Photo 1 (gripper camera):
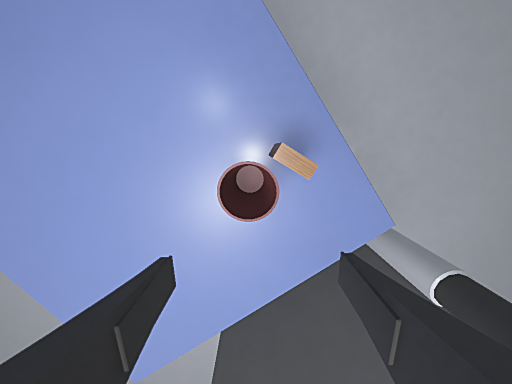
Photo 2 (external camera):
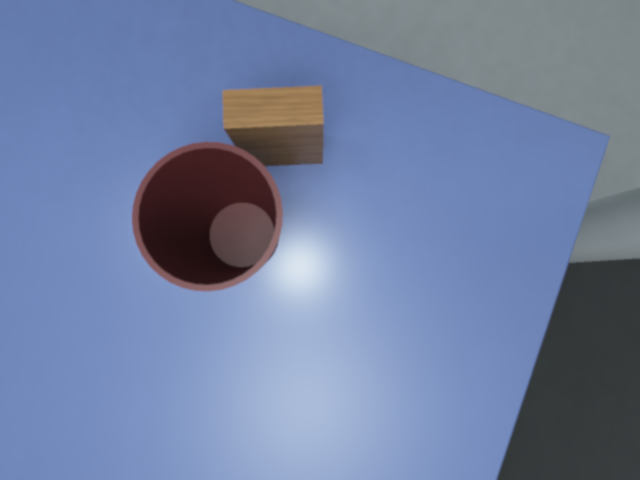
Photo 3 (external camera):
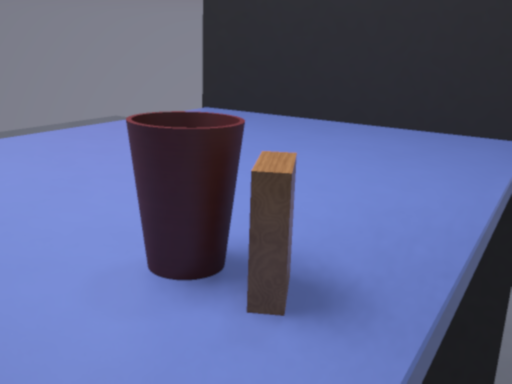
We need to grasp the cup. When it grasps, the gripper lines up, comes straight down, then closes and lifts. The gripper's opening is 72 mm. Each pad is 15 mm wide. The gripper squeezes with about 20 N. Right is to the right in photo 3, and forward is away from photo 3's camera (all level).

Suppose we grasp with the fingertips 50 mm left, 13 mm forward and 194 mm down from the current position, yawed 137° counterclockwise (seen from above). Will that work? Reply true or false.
false
